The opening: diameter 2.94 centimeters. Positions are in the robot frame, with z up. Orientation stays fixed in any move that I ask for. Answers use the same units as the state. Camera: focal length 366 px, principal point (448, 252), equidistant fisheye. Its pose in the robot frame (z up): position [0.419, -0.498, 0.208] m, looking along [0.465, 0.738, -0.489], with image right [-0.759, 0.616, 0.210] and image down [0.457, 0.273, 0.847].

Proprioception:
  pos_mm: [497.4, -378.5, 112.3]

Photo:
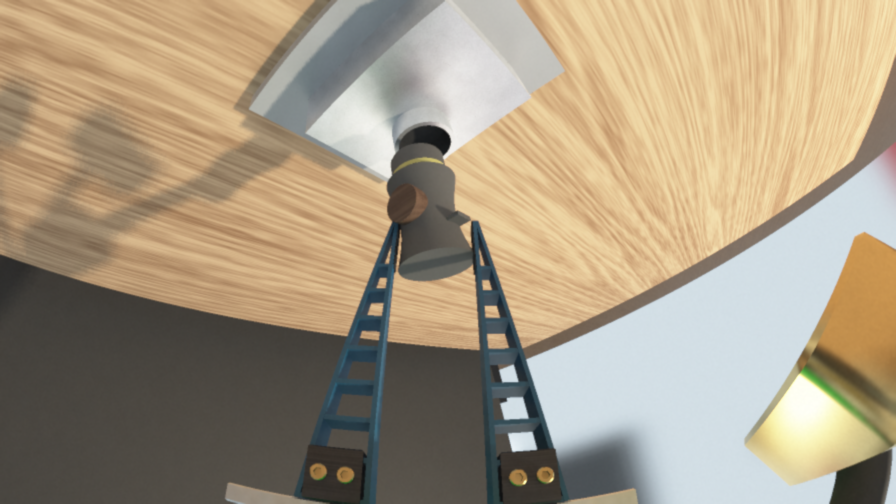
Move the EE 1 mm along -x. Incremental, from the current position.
[-1.0, 0.0, 0.0]
